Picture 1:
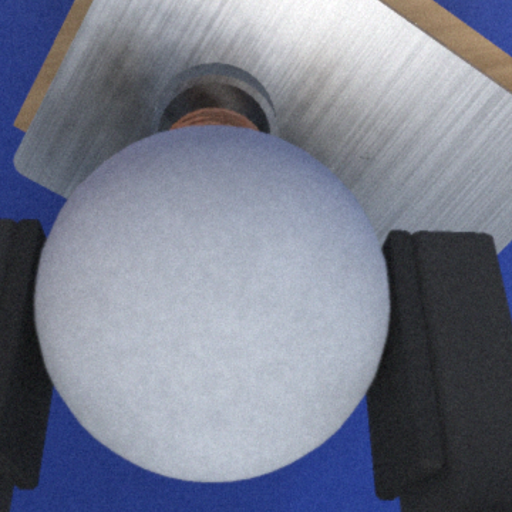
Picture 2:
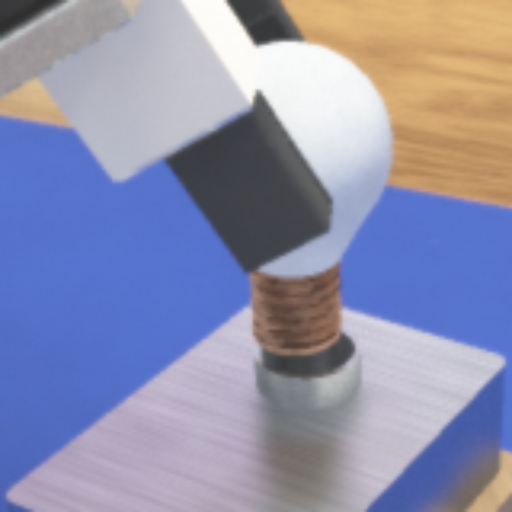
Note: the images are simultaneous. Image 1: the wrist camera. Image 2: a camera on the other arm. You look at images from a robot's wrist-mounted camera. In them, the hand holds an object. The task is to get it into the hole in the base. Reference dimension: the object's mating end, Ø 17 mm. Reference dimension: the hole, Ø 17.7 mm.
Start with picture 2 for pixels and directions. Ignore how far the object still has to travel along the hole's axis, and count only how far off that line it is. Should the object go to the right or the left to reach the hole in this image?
The right
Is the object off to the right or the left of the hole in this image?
The left
